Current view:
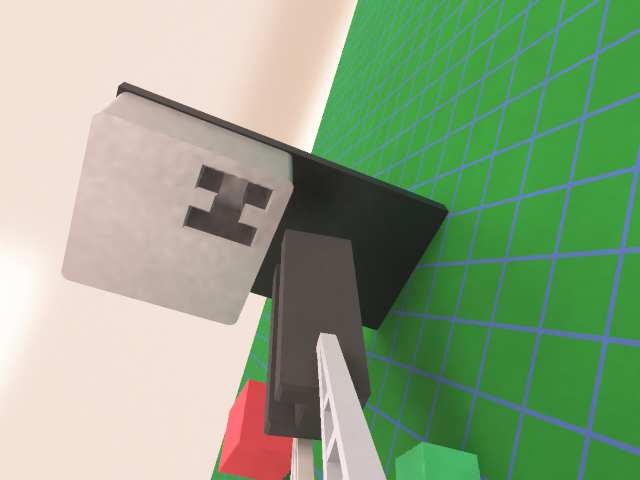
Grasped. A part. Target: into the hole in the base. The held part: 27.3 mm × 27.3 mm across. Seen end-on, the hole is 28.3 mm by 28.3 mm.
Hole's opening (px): (228, 209)
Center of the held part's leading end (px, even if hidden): (310, 257)
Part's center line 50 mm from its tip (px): (313, 351)
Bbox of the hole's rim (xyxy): [186, 167, 270, 247]
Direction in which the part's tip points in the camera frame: [-0.03, -0.62, 0.78]
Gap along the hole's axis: 4.9 mm
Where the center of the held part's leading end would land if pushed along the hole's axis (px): (310, 251)
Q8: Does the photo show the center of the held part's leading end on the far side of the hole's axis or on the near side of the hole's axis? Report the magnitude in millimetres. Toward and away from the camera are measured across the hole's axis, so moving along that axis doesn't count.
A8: Far side, 17.6 mm
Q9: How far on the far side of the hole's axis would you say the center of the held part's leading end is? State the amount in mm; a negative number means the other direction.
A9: 17.6
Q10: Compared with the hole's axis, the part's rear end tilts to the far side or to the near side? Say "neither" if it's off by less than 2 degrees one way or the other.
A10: Far side
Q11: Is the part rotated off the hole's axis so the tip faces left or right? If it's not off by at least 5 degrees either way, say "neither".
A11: neither
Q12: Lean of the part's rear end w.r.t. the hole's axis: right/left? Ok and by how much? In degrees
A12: 0 degrees
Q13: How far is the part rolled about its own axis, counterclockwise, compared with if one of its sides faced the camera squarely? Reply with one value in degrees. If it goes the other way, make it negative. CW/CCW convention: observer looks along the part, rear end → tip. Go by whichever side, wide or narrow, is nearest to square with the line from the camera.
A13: -14
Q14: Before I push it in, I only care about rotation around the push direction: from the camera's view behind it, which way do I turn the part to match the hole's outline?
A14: Clockwise
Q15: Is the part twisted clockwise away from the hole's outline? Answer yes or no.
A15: No
